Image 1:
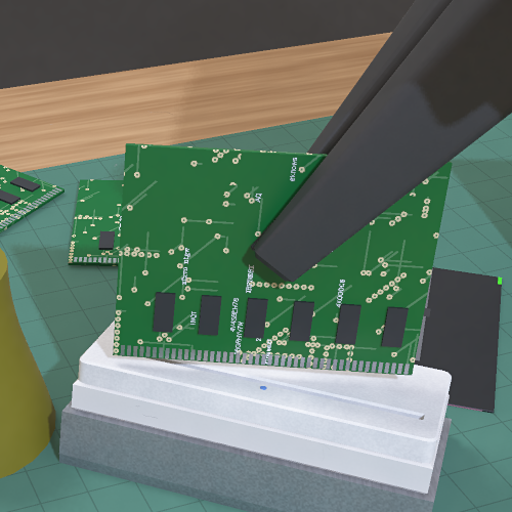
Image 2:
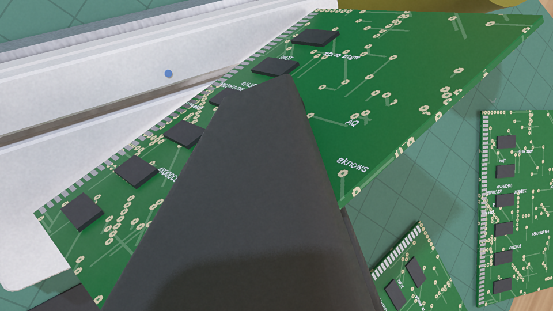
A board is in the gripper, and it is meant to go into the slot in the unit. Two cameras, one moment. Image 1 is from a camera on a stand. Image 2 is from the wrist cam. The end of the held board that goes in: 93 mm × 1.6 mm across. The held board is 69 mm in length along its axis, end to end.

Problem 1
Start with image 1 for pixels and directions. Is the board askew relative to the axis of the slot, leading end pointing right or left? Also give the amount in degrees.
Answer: right, 1°
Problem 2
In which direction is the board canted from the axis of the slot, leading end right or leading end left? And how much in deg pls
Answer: right, 1°
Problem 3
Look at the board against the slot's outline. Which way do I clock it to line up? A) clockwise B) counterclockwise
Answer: A
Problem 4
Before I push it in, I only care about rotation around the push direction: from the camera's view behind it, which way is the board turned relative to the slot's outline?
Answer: Counterclockwise
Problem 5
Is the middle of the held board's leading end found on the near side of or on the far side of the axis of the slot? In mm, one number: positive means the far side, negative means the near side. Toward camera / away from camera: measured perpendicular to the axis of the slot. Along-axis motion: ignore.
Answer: 3.4
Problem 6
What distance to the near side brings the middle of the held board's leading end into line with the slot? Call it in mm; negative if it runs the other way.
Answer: 3.4
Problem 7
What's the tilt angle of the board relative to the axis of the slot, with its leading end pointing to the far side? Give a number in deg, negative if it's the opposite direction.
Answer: 2
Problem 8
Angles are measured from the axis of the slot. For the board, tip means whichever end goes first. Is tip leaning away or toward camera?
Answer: away
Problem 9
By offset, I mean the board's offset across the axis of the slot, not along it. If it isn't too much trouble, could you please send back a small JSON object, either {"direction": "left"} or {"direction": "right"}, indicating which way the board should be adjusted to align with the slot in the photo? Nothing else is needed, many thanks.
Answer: {"direction": "right"}
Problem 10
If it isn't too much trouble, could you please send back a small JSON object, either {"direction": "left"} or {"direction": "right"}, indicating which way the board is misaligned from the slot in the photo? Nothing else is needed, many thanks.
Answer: {"direction": "left"}
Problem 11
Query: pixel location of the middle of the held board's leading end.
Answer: [261, 364]
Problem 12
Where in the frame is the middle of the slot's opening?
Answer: [267, 381]
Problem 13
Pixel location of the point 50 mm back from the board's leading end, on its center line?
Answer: [279, 214]
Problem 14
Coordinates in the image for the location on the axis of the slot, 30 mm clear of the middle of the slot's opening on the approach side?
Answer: [280, 293]
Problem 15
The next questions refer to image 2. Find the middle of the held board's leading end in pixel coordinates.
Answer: [191, 101]
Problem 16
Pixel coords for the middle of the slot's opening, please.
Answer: [172, 91]
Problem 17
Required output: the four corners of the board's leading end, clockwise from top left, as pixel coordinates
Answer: [41, 206], [310, 12], [312, 17], [45, 211]
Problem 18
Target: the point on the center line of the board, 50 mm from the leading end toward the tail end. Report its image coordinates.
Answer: [309, 142]
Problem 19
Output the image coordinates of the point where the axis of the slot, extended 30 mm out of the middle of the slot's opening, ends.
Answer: [229, 116]
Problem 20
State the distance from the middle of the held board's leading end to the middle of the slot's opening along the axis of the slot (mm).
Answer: 4.1 mm
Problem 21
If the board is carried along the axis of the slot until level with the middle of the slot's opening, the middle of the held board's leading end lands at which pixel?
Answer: [185, 98]
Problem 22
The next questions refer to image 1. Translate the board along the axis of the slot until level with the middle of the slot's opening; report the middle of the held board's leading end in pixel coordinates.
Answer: [259, 376]
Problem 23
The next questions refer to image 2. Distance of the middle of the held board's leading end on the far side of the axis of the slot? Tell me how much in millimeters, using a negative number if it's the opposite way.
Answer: 4.2
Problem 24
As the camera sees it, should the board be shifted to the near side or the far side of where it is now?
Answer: the near side
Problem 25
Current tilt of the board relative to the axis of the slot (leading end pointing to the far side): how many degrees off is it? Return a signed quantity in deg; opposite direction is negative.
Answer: 1
